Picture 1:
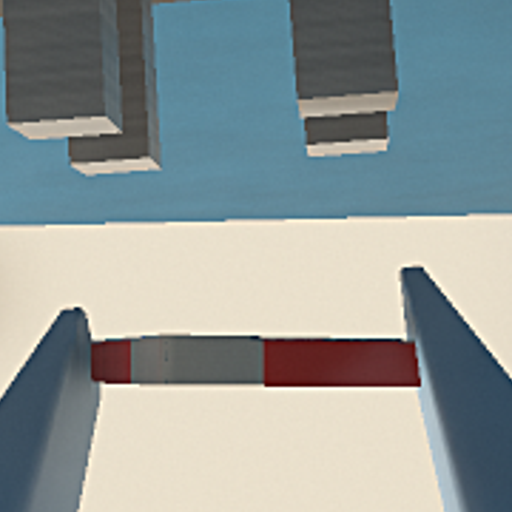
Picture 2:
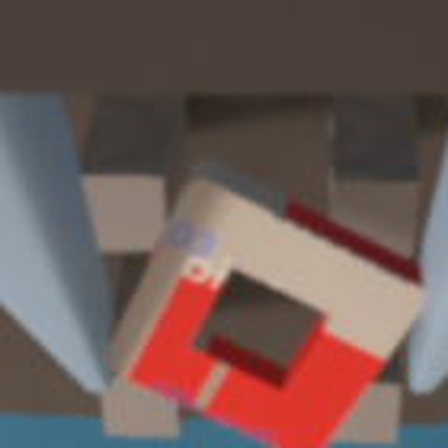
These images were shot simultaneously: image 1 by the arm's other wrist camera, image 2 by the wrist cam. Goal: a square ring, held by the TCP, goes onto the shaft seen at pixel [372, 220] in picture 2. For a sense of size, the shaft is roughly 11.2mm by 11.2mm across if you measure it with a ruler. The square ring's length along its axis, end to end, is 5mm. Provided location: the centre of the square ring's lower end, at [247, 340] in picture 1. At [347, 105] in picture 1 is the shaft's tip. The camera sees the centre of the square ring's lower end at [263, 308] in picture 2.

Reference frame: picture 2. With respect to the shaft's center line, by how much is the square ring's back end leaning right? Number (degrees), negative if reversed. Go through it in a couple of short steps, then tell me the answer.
Leading end at [263, 308]
10 mm back along its center line: [252, 359]
If it were straight, that would be at [259, 361]
The difference has a component of 6.8 px left
At about 9.02 px/mm, that's 6.8 / 9.02 = 0.8 mm
Its back end leans asin(0.8 / 10) = 5° that way, so its leading end points right
Answer: -5
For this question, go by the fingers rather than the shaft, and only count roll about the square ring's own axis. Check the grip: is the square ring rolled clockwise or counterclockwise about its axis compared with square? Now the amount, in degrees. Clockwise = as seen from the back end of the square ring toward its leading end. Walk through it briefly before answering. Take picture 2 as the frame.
Across its leading end, its midline runs from [151, 253] to [371, 360]
Square in the fingers, that would run from [142, 299] to [386, 316]
So it's rolled about 26° clockwise
Answer: clockwise, 26°
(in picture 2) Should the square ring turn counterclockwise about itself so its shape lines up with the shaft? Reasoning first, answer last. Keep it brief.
Across its leading end, its midline runs from [151, 253] to [371, 360]
Matched to the shaft, that would run from [142, 299] to [386, 316]
So it's rolled about 26° clockwise
Answer: yes
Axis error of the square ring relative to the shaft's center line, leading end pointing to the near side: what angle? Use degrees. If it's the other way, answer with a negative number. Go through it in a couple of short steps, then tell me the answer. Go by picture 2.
If it were straight, the square ring would be seen about 36° from end-on
It's seen about 35° from end-on
Its back end leans 36 - 35 = 1° to the near side, so its leading end points to the far side
Answer: -1
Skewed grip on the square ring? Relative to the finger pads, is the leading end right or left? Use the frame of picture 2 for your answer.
right
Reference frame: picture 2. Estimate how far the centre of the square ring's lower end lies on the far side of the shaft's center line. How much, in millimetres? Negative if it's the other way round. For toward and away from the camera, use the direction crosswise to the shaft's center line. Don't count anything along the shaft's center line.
-4.2
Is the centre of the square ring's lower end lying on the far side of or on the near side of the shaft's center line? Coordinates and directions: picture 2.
near side
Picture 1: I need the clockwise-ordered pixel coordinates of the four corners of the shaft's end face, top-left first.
[297, 100], [398, 91], [394, 109], [300, 117]
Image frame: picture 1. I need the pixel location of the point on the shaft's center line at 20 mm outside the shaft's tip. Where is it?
[363, 280]
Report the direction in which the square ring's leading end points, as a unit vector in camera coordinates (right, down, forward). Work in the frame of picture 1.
[0.01, -0.98, 0.22]
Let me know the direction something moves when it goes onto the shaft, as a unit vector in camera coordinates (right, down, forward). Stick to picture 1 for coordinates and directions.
[-0.07, -0.98, 0.20]
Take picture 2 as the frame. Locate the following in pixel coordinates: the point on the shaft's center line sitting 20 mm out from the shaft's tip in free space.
[374, 311]
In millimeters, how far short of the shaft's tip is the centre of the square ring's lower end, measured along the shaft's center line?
25.7 mm
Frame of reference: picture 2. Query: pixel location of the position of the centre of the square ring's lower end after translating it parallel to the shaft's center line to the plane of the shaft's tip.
[272, 189]
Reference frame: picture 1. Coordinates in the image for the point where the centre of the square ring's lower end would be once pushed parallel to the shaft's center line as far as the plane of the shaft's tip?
[231, 108]
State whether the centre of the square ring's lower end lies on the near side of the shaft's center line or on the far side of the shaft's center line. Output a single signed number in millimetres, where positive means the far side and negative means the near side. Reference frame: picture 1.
-3.8
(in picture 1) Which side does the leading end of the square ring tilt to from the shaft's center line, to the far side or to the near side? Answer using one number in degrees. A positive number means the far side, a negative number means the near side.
+1
